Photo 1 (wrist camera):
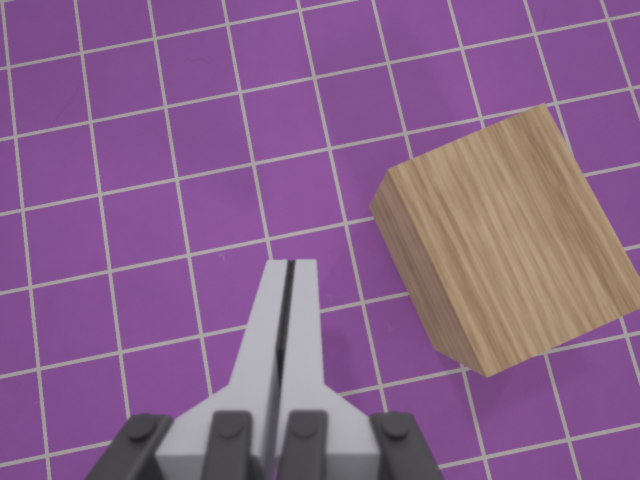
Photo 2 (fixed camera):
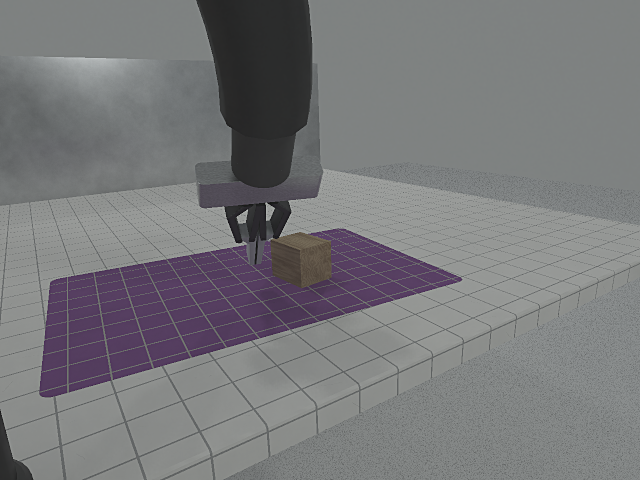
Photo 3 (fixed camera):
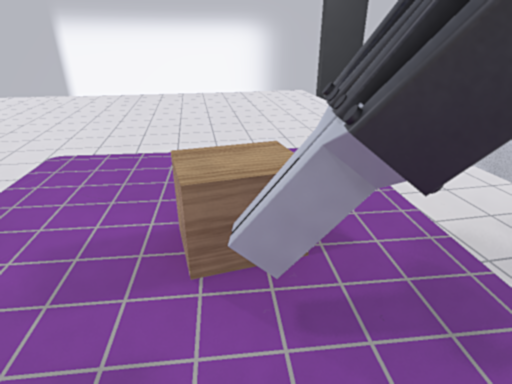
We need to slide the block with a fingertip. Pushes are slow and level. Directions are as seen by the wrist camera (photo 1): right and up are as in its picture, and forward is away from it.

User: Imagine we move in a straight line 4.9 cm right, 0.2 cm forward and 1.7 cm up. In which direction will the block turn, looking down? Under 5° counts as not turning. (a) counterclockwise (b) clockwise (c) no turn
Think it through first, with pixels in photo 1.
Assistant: The push goes from (293, 287) to (451, 231).
In photo 1, it goes mostly right.
The center of mass is at (480, 244). Projected to the push's height, it's at (499, 238).
The push's line passes above the center of mass.
Pushing right, above the center of mass, turns it clockwise.
Answer: b

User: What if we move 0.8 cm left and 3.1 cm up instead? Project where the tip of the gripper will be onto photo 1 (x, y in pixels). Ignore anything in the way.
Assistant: (267, 187)

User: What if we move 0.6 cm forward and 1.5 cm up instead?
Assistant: (294, 238)

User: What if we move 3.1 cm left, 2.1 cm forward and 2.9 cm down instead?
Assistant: (213, 358)

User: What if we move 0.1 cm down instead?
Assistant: (293, 292)

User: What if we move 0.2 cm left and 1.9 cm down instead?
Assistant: (287, 350)

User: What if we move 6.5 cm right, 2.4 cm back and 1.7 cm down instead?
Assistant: (549, 370)
